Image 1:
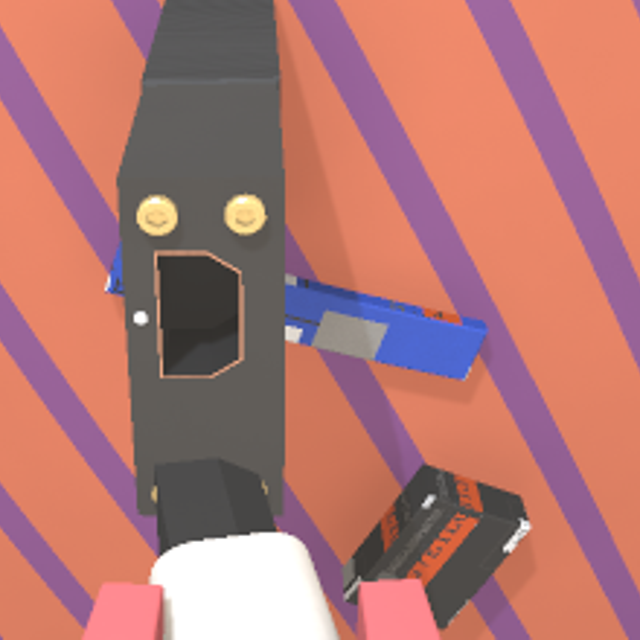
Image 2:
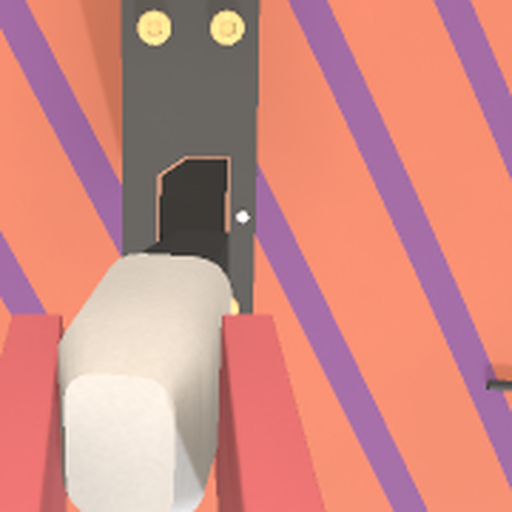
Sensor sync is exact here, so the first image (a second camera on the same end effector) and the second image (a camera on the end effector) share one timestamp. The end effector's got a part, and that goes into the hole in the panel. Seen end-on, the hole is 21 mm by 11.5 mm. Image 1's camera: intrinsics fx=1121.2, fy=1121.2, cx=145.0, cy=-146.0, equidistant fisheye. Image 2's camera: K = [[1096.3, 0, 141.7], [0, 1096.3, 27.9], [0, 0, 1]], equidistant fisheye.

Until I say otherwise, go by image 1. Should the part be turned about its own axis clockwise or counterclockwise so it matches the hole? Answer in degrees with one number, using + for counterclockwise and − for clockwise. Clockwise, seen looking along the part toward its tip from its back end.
0.0

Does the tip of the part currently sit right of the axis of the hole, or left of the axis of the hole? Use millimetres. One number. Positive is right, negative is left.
3.1

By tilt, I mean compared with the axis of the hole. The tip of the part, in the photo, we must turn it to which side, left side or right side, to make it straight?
right

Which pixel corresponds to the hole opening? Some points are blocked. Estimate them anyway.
(200, 317)

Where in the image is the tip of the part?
(208, 527)

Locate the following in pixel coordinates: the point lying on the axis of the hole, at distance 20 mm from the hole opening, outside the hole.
(192, 393)

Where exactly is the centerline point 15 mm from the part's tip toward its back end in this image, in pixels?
(231, 619)

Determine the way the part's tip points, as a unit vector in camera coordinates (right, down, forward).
[-0.11, -0.12, 0.99]

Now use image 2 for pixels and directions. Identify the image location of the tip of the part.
(186, 302)

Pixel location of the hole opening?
(193, 216)

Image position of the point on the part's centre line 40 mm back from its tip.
(123, 441)

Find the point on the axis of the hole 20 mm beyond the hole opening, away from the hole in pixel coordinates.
(198, 254)

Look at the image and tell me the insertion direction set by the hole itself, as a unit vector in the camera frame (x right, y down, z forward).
[0.00, -0.13, 0.99]

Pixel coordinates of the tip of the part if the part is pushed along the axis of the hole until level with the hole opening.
(176, 207)

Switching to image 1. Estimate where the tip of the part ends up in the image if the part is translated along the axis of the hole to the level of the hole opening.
(220, 327)

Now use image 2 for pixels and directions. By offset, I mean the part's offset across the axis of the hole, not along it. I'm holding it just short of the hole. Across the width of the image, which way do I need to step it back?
To the right.

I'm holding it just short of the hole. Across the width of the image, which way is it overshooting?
To the left.
